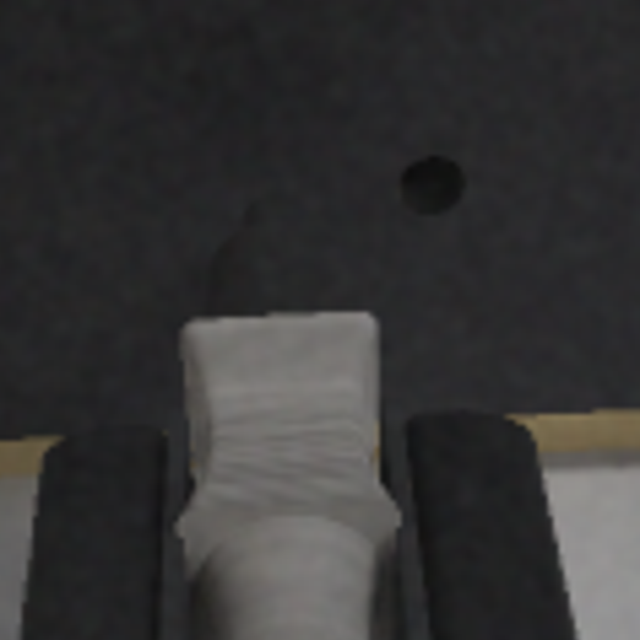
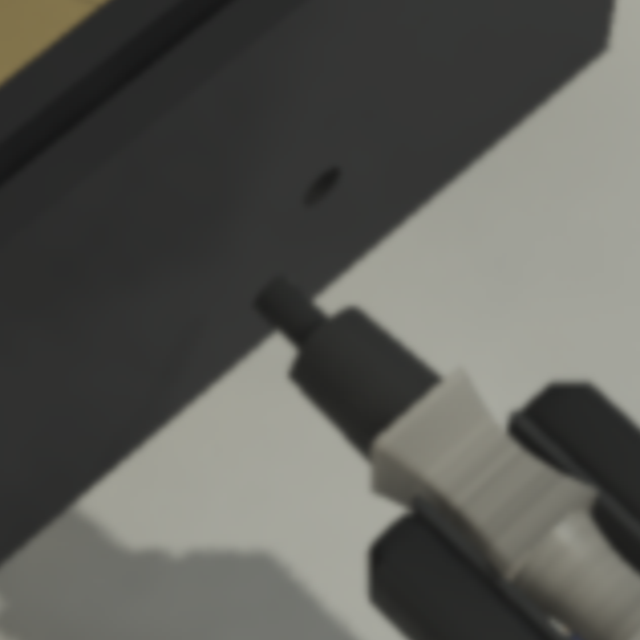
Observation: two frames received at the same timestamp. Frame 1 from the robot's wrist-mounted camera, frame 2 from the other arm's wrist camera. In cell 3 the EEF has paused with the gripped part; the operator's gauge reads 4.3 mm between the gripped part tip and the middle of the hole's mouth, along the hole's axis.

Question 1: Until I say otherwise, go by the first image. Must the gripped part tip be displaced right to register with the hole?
yes
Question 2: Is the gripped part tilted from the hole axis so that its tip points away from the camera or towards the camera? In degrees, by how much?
0.0°
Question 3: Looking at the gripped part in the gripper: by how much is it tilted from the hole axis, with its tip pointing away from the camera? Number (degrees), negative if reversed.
0.0
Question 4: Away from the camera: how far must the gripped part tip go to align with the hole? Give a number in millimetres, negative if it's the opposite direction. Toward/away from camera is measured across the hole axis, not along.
1.7
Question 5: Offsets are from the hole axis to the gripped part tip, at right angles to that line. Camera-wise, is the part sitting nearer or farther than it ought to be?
nearer
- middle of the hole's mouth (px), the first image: (432, 186)
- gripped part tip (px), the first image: (272, 221)
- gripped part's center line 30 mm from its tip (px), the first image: (291, 586)
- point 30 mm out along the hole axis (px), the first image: (491, 527)
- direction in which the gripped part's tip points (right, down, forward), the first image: [0.01, -0.71, 0.71]
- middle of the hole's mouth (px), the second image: (321, 187)
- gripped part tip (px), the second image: (269, 292)
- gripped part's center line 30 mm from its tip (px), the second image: (549, 555)
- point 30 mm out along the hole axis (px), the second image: (595, 441)
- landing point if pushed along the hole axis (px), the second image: (231, 256)
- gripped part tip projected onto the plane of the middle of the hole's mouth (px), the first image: (270, 182)
